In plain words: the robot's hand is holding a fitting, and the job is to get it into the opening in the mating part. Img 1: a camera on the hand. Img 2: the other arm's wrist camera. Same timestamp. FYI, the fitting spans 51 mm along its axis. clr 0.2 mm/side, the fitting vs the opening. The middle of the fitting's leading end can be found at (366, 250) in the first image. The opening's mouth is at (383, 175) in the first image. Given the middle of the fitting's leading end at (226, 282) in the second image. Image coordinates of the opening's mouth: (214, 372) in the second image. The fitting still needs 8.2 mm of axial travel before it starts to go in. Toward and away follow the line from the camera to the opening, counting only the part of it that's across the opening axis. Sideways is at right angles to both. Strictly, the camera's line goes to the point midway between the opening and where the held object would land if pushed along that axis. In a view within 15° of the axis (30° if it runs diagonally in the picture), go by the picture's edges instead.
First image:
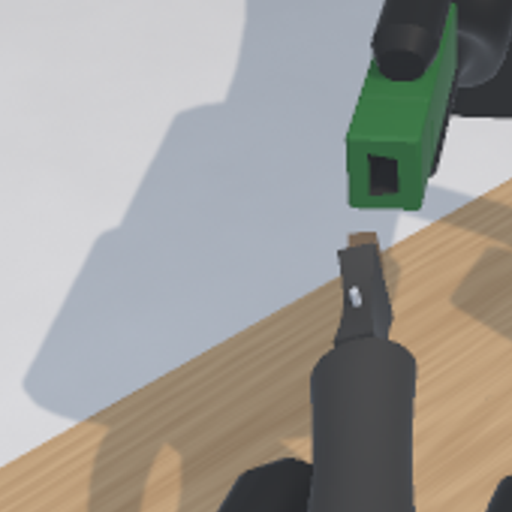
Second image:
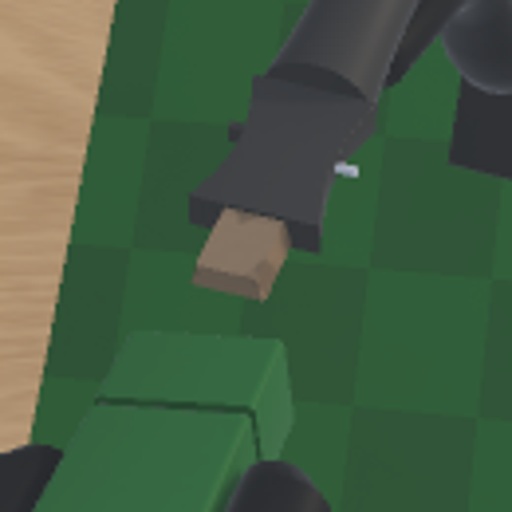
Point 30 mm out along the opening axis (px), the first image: (312, 425)
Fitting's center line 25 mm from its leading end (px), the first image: (362, 452)
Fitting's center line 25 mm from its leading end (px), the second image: (354, 23)
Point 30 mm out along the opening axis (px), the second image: (349, 89)
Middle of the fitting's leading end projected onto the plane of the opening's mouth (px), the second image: (182, 371)
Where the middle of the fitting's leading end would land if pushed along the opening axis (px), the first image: (383, 191)
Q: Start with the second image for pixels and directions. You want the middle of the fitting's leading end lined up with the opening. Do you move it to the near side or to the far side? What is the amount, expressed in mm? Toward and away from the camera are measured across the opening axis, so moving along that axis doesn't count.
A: Near side, 1.0 mm
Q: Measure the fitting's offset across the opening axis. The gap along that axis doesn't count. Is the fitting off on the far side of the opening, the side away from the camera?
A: Yes
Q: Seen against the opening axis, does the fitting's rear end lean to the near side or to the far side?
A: Near side
